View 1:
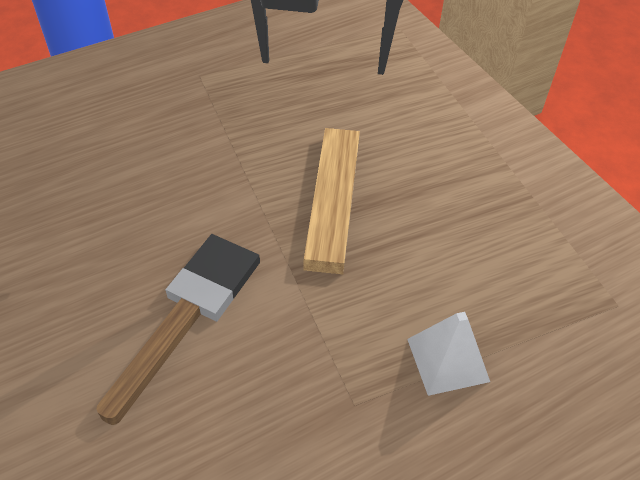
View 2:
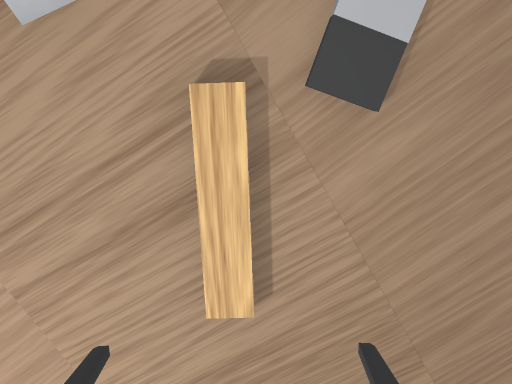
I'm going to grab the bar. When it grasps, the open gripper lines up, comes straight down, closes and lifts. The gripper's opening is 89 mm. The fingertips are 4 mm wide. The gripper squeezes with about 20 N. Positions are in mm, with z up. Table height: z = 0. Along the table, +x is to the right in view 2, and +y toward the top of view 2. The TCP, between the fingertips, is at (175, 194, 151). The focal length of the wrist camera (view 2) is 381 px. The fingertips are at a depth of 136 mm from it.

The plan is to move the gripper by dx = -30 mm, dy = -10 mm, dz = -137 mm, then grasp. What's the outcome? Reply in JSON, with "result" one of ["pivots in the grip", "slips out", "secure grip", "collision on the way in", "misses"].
{"result": "secure grip"}

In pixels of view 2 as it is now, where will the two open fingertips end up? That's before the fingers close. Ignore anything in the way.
(141, 236) and (266, 234)
